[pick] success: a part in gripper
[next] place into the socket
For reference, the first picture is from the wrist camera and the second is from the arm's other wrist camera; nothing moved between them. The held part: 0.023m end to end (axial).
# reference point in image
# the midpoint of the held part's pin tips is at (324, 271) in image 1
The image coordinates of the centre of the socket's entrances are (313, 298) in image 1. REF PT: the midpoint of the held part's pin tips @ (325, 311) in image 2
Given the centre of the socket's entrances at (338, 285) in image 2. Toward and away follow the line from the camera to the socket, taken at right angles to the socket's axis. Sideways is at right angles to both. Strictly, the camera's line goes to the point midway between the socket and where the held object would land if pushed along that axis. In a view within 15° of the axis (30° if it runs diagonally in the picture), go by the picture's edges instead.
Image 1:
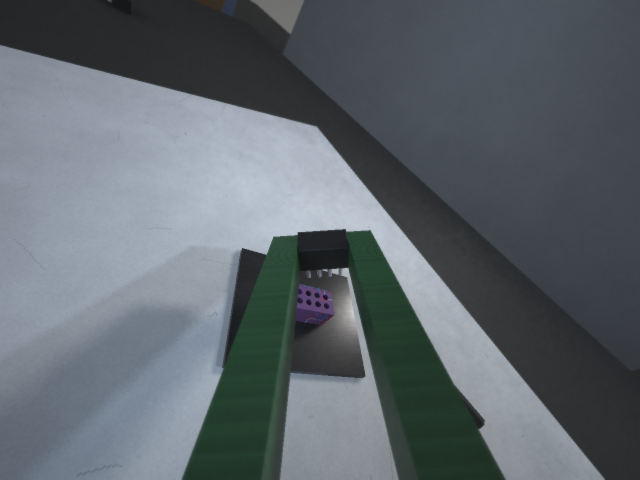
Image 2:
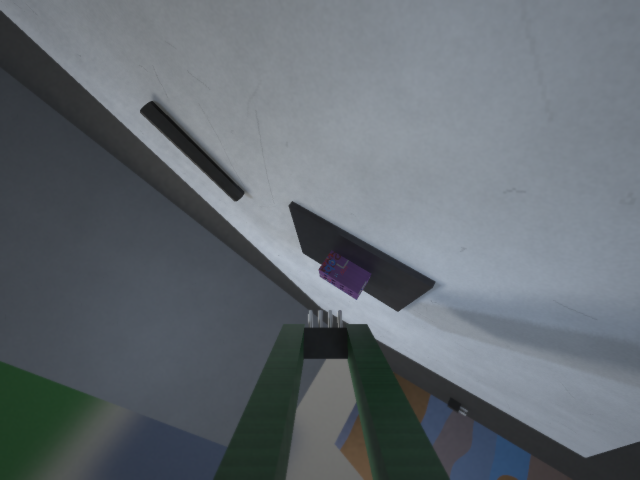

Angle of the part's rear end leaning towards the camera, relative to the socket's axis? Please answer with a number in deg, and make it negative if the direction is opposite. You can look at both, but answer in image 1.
23.3
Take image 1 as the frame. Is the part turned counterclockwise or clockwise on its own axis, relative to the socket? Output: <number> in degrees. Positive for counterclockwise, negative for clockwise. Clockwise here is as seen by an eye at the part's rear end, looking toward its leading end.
-2.4
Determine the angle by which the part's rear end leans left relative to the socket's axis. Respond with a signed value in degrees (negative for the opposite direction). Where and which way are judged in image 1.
24.8
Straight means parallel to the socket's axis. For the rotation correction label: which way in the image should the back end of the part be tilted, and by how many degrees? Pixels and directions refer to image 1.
Right, 24.8°
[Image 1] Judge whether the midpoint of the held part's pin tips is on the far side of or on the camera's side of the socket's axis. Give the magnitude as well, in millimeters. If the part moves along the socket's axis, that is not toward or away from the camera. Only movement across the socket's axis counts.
far side, 5.1 mm
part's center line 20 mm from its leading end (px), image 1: (322, 244)
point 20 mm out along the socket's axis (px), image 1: (334, 277)
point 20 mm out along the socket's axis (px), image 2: (316, 318)
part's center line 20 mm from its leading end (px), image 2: (325, 352)
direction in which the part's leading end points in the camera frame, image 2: [0.00, -0.91, 0.41]
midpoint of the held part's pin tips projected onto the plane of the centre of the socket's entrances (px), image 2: (339, 289)
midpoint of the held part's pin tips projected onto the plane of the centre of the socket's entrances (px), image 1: (310, 285)
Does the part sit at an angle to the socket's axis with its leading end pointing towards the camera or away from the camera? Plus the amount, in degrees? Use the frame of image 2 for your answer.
away, 4.1°
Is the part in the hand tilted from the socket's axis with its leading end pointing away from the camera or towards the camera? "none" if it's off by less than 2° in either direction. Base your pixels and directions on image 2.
away
